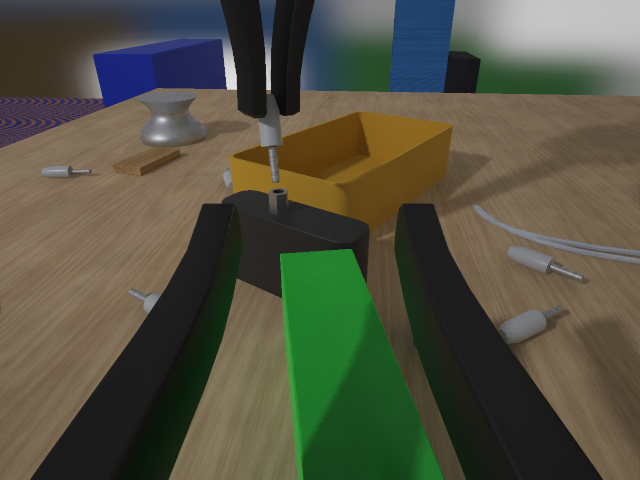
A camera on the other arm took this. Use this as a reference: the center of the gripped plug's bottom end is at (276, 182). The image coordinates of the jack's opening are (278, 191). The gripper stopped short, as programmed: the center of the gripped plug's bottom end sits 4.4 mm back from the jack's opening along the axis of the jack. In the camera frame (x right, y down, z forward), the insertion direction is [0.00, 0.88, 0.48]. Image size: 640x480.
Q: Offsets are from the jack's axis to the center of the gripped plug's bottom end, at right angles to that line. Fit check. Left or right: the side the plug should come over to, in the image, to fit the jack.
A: Right
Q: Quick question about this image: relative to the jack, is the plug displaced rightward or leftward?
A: It's displaced leftward.
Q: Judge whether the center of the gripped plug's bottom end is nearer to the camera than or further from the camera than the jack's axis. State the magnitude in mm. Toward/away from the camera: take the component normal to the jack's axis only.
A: further, 1.3 mm
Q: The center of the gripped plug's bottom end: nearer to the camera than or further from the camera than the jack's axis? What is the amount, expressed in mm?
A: further, 1.3 mm
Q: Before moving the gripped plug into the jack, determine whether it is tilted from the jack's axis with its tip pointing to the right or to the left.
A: right
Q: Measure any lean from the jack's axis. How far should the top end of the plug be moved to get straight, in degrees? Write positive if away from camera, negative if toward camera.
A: -19°
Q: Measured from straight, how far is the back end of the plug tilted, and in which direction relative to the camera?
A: 19°, away from the camera
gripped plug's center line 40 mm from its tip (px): (267, 99)
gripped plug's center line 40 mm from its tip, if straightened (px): (271, 100)
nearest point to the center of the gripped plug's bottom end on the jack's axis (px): (277, 183)
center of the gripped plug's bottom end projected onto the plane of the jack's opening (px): (276, 190)
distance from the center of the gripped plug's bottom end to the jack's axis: 1.6 mm
